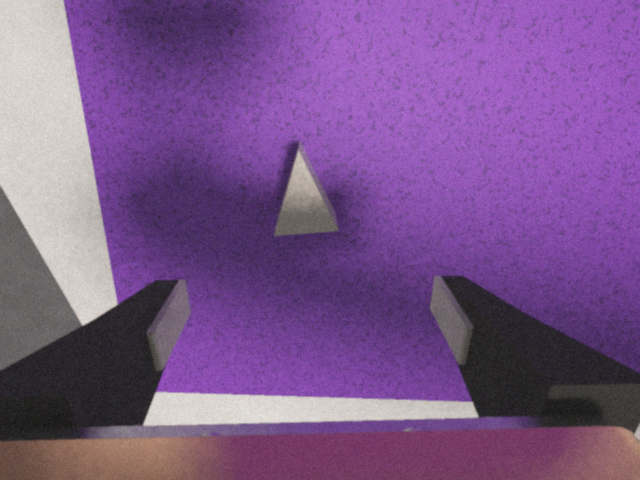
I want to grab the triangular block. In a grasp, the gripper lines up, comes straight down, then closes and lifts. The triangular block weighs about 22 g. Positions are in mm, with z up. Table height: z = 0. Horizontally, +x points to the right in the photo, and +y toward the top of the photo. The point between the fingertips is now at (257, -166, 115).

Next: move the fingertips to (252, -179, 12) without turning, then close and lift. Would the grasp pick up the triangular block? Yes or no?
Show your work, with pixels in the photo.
Open fingertips: (233, 221) and (368, 219)
Their height above the table: 12 mm
Way in: clear.
The fingers overlap it by 18 mm from their tips.
Width at the pads: 35 mm
Once gripped, the pads press on it head-on.
Weight: about 22 g
Center of mass: (304, 198), 14 mm horizontally from the middle of where it's gripped
The pads can hold that.
Answer: Yes
